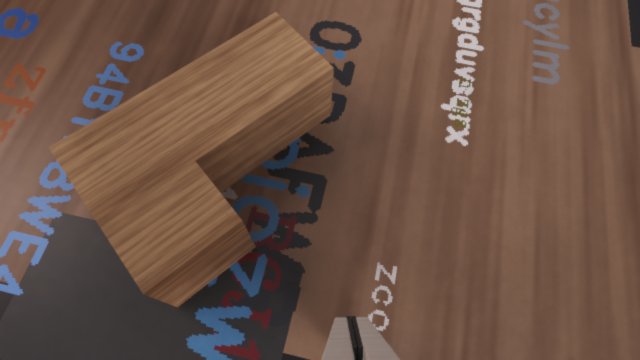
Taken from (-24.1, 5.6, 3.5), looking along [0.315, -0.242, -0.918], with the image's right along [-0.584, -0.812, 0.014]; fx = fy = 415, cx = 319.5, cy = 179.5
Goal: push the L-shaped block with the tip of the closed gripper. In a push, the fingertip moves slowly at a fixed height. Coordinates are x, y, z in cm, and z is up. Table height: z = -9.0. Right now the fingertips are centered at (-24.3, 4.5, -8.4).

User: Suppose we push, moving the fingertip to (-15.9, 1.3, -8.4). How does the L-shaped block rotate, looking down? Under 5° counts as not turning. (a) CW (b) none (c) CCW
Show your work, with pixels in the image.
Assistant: The push goes from (351, 338) to (278, 73).
In the image, it goes mostly up.
The center of mass is at (204, 150). Projected to the push's height, it's at (209, 160).
The push's line passes right of the center of mass.
Pushing up, right of the center of mass, turns it counterclockwise.
Answer: c
